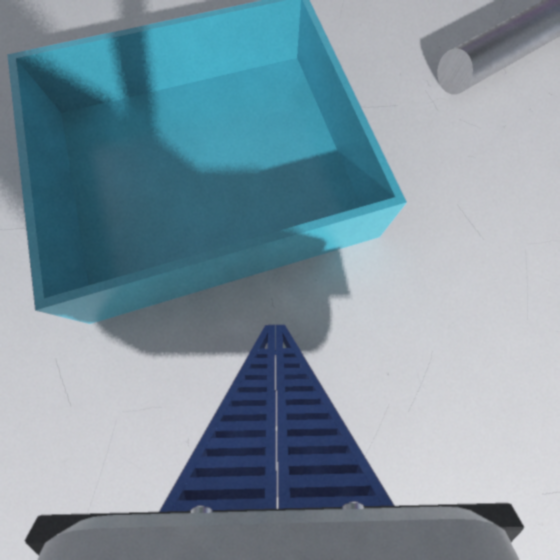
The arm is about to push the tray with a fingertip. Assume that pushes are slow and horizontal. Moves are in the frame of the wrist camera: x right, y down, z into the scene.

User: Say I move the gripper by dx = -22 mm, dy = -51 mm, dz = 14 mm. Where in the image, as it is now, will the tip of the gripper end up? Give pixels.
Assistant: (234, 228)

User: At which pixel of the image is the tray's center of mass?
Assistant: (205, 158)

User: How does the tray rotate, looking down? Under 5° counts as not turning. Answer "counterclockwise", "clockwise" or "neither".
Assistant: neither

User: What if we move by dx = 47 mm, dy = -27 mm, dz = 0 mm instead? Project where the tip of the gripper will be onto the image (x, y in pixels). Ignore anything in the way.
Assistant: (372, 273)
